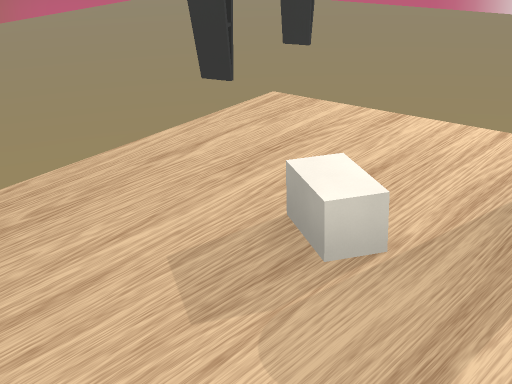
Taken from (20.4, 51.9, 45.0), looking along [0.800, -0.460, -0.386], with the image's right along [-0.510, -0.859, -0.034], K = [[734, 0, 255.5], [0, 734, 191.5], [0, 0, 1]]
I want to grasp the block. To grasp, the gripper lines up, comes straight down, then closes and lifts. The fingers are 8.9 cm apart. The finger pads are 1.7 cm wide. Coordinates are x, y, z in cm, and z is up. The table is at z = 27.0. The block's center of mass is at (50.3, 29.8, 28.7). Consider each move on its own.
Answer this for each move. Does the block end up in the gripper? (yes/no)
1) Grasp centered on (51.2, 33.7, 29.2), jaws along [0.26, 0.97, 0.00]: no
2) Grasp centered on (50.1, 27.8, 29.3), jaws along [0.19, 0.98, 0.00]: yes
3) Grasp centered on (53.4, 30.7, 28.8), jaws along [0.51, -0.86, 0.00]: no
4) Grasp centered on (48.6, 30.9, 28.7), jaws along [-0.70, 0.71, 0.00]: no
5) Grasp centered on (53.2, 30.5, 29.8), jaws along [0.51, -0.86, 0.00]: no
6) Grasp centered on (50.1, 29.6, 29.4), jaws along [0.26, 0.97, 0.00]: yes
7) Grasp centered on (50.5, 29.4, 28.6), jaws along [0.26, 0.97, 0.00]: yes
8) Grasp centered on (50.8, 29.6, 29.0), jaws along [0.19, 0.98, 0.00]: yes
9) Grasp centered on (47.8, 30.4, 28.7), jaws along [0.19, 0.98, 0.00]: yes
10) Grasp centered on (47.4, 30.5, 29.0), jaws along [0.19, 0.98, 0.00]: yes
